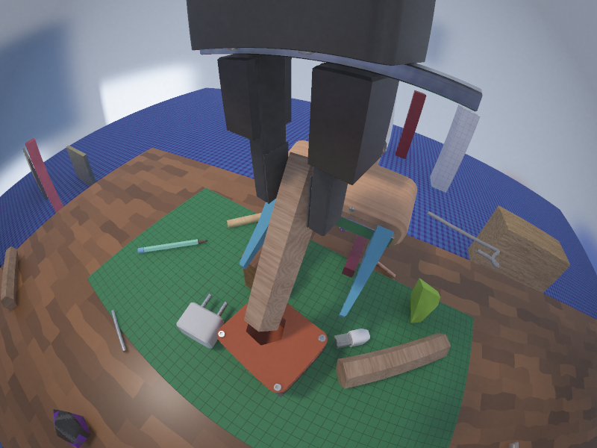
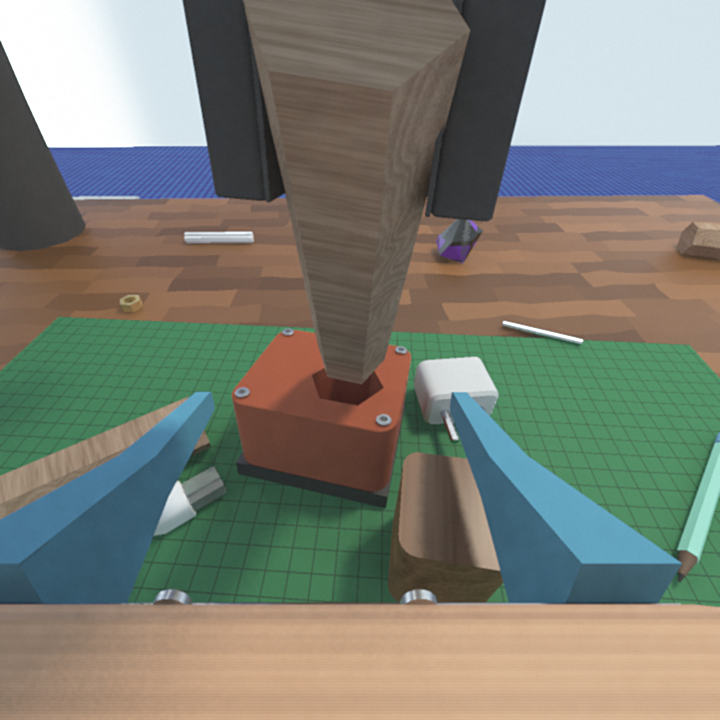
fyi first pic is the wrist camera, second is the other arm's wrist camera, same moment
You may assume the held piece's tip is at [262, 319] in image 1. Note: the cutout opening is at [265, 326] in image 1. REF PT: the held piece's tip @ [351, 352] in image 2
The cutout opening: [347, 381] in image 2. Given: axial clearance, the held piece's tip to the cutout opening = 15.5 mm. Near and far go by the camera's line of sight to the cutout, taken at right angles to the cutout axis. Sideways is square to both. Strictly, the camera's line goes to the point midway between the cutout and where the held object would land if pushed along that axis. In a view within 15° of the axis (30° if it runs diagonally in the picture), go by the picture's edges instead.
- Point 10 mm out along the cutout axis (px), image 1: [264, 322]
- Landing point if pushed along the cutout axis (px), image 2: [349, 381]
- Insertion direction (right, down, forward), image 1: [-0.02, 0.66, 0.75]
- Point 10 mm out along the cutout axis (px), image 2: [347, 363]
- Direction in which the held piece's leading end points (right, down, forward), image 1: [-0.29, 0.91, 0.28]
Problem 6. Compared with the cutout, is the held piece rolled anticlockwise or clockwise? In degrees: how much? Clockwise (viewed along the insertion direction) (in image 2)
2° anticlockwise
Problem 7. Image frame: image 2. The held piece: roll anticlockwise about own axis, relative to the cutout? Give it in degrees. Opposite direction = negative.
2
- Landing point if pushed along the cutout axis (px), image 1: [264, 324]
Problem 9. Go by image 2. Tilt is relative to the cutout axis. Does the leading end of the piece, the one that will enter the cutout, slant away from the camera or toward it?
away
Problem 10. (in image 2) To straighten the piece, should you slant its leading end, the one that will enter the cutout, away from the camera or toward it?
toward
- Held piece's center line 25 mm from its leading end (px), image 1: [270, 292]
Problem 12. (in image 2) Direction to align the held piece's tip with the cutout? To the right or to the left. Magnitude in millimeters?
1 mm left
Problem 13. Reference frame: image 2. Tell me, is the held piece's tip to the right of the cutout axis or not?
Yes
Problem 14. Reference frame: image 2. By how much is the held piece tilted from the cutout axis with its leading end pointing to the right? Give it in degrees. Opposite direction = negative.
1
